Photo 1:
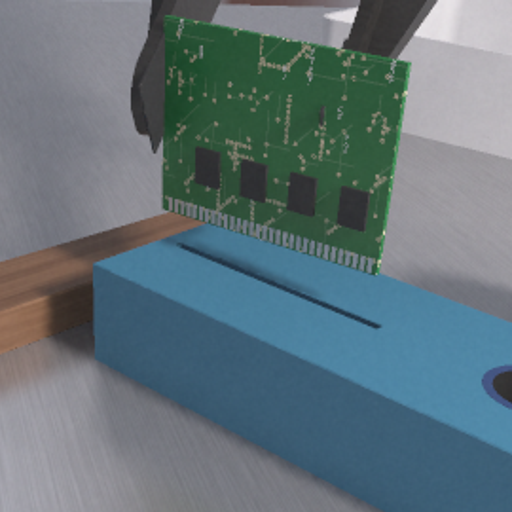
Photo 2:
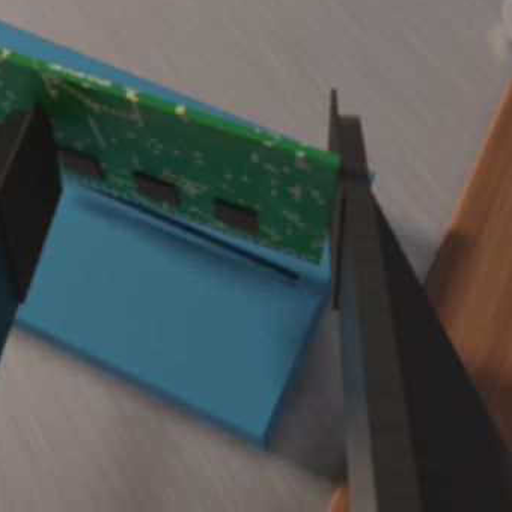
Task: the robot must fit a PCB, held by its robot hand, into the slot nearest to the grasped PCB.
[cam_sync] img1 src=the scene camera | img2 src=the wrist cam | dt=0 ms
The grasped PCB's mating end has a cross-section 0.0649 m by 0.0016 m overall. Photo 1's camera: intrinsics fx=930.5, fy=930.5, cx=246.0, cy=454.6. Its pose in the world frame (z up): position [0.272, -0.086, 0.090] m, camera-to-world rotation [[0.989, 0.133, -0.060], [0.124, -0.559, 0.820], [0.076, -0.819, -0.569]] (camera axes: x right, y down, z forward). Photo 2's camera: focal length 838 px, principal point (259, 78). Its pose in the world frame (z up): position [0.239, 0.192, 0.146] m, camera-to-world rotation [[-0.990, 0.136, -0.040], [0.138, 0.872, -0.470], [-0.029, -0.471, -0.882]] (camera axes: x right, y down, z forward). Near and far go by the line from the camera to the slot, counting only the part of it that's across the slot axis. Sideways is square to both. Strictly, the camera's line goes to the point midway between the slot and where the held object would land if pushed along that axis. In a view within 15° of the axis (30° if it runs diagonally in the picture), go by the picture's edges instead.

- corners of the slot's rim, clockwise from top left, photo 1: (175, 245), (182, 243), (381, 324), (375, 328)
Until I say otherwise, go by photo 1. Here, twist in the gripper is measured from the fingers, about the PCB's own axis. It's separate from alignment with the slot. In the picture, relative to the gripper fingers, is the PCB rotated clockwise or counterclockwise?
It's rotated clockwise.
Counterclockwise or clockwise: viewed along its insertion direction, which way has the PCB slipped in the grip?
It has slipped clockwise in the grip.
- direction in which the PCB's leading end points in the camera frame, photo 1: [-0.06, 0.83, 0.56]
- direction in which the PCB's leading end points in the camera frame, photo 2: [0.01, 0.46, 0.89]
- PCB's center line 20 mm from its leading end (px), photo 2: (135, 163)
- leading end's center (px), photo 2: (151, 204)
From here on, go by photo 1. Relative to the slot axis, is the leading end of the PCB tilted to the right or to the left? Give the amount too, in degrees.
1 degree right
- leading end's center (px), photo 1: (264, 240)
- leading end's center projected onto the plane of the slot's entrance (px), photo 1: (260, 276)
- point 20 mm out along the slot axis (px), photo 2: (123, 172)
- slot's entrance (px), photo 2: (141, 211)
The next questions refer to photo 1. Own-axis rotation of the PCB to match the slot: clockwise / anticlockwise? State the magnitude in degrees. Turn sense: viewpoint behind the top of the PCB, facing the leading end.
5 degrees clockwise
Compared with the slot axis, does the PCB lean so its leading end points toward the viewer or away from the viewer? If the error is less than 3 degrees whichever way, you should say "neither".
neither
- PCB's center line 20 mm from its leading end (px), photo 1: (270, 160)
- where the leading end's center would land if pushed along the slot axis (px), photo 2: (158, 221)
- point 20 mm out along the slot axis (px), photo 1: (279, 206)
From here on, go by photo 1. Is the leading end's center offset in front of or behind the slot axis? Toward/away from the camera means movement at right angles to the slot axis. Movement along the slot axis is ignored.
behind
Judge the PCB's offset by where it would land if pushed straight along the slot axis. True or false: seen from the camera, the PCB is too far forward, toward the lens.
False
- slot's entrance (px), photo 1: (272, 282)
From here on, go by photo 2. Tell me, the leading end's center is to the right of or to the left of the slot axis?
right
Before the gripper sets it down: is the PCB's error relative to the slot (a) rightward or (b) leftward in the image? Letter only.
a
